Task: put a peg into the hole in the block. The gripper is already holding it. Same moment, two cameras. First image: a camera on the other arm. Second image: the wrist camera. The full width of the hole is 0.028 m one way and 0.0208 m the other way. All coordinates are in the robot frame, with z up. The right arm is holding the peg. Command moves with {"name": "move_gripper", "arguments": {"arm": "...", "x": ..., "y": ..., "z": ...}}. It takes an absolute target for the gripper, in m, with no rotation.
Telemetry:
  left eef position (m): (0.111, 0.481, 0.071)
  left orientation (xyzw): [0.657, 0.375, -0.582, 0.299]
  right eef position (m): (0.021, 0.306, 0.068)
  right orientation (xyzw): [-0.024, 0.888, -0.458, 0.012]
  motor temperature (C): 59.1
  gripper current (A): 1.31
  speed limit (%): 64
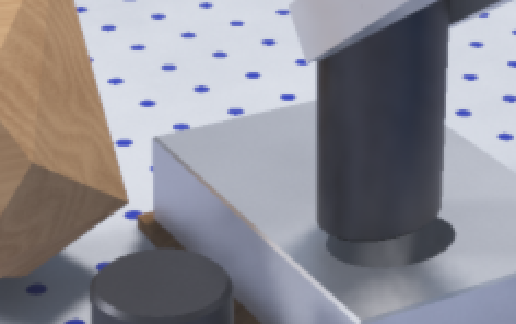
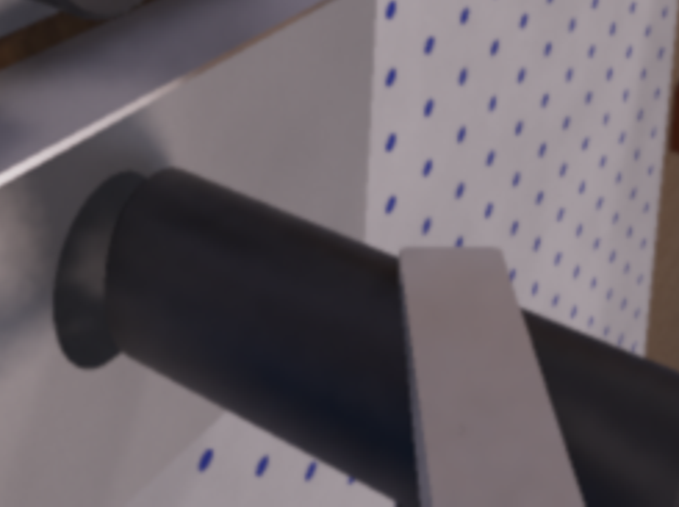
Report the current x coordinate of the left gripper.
0.111
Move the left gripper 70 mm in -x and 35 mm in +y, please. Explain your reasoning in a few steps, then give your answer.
Now at (0.111, 0.481, 0.071)
Move by (-0.070, 0.035, 0.000)
x: 0.111 - 0.070 = 0.041
y: 0.481 + 0.035 = 0.516
z: 0.071 + 0.000 = 0.071
Final answer: {"name": "move_gripper", "arguments": {"arm": "left", "x": 0.041, "y": 0.516, "z": 0.071}}
